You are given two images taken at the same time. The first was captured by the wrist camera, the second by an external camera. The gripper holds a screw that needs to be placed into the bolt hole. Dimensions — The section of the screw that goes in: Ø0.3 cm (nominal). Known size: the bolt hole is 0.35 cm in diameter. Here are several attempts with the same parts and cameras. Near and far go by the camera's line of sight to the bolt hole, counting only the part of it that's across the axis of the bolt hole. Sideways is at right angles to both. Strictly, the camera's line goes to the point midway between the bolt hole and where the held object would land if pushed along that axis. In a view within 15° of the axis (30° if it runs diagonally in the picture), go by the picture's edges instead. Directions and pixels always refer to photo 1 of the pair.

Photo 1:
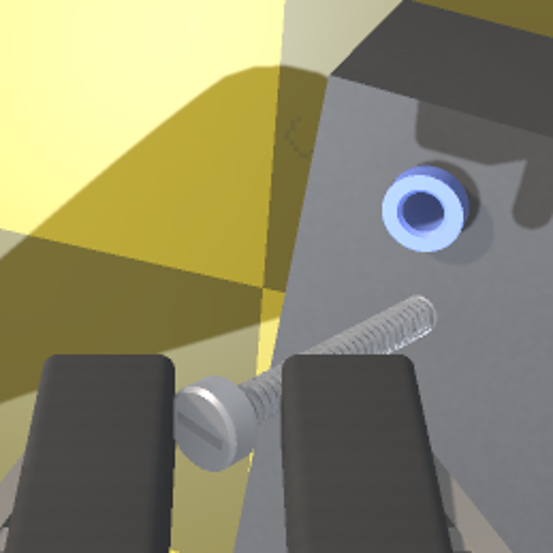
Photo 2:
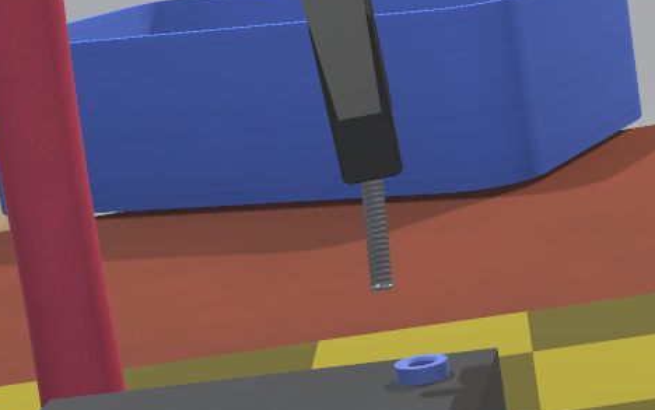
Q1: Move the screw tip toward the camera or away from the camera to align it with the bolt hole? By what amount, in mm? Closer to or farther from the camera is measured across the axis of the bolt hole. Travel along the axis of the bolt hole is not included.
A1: 2.0 mm toward

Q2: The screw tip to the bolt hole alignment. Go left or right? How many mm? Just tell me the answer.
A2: 3.8 mm left

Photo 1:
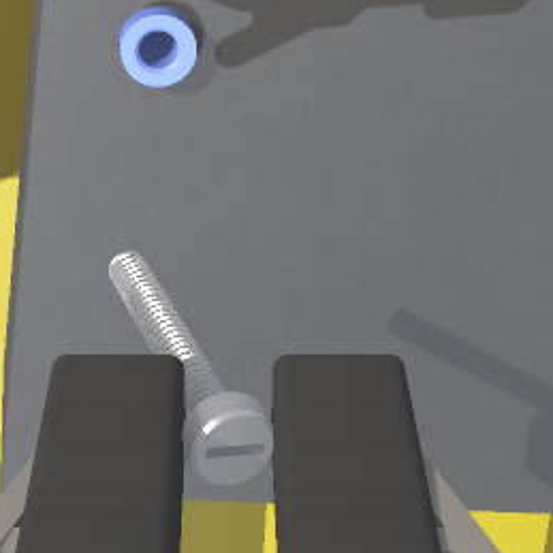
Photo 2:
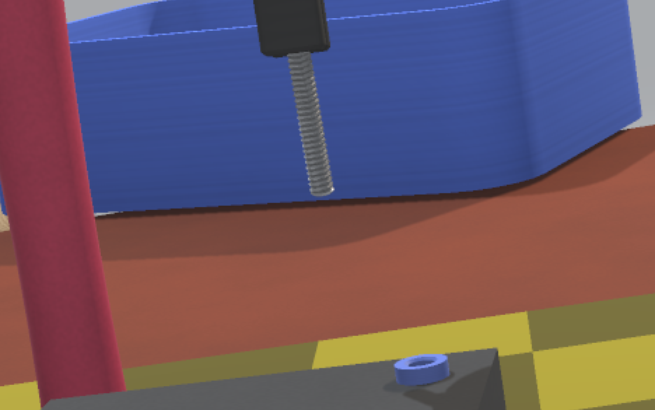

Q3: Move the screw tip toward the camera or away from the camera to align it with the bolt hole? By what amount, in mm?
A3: 8.3 mm toward

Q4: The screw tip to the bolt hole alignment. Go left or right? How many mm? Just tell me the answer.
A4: 5.6 mm right

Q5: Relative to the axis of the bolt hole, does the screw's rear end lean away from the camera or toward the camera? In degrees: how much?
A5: 2° away

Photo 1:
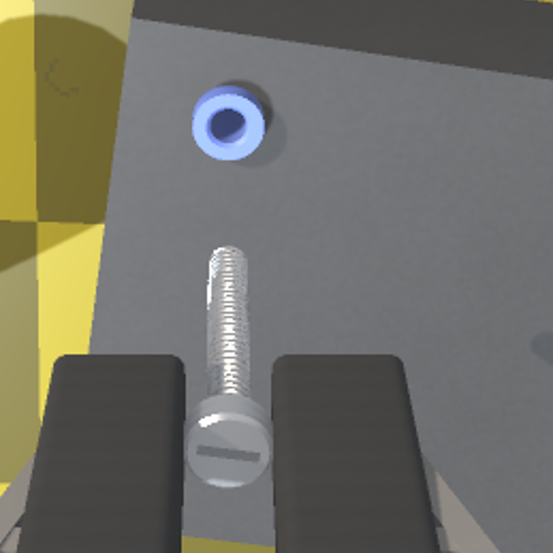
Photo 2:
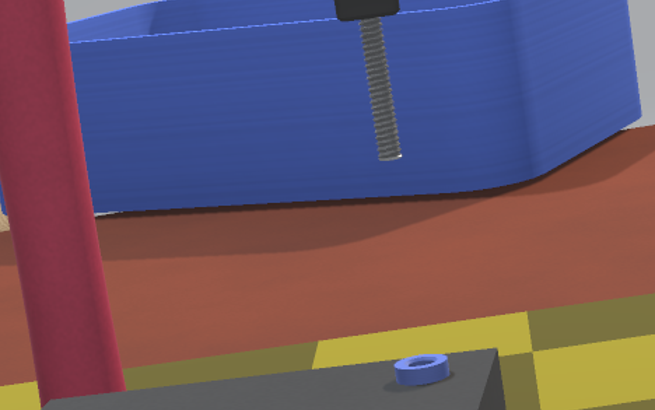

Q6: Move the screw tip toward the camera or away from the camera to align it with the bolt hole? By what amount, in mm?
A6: 0.0 mm

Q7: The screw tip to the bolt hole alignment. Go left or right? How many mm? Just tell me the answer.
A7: 0.0 mm

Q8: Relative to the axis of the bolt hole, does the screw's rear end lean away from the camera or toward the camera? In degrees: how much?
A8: 0°

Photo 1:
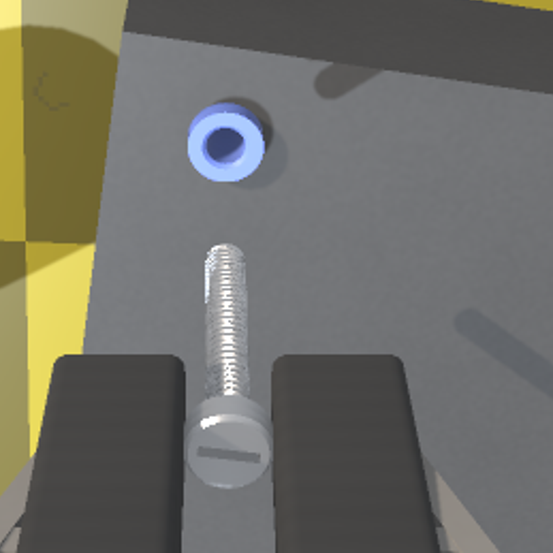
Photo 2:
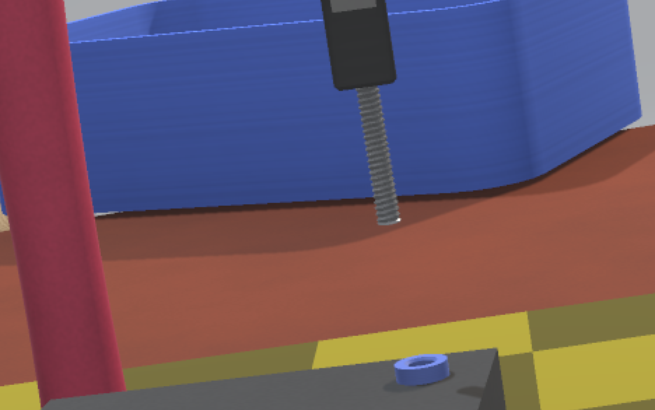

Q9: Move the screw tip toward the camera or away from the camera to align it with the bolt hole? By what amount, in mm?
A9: 1.3 mm toward

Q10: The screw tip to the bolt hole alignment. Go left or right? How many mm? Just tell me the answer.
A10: 0.0 mm

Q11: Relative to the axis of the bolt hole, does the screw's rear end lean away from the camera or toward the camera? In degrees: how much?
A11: 1° away

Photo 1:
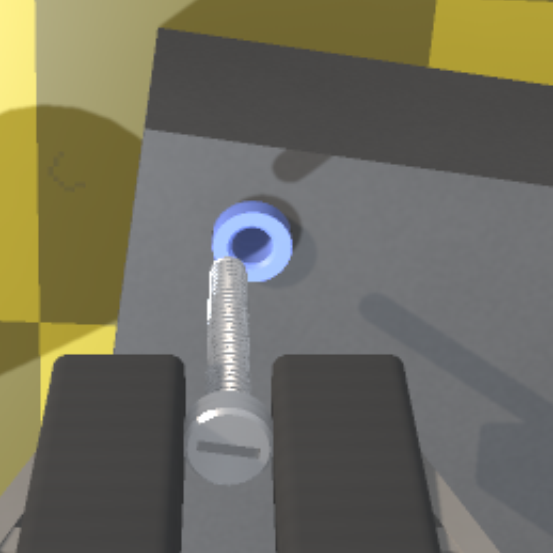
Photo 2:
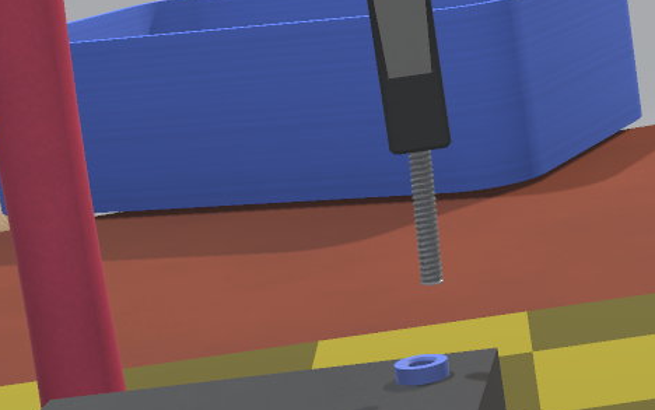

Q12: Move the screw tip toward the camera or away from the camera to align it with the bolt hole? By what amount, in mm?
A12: 2.9 mm away

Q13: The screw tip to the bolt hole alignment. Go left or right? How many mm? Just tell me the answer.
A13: 1.9 mm right

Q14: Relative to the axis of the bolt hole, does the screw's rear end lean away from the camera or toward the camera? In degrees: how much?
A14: 3° toward
